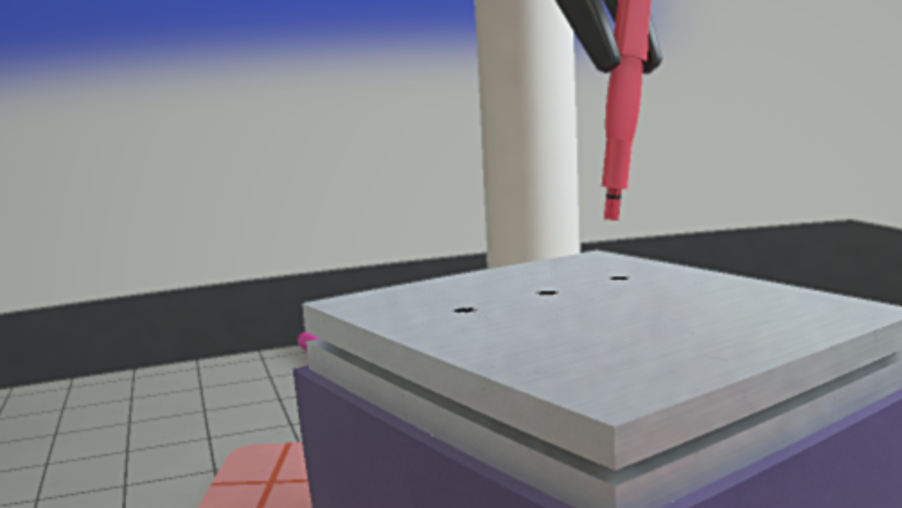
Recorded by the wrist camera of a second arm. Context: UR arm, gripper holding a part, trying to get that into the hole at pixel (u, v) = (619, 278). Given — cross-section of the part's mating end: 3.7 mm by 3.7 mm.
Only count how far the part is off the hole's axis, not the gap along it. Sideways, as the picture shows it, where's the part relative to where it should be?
Too far left
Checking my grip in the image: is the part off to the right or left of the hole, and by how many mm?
Left, 1.8 mm
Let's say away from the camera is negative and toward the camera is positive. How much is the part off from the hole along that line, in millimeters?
-28.2 mm
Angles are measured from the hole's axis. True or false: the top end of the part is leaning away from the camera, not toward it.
True
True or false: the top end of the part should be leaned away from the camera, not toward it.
False
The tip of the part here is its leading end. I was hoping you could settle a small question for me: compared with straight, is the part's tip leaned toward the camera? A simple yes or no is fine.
Yes
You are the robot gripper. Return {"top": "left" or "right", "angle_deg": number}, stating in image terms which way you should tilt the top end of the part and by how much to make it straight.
{"top": "left", "angle_deg": 6}
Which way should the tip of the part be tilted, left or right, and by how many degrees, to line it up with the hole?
Right, 6 degrees
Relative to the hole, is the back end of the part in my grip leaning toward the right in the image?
Yes
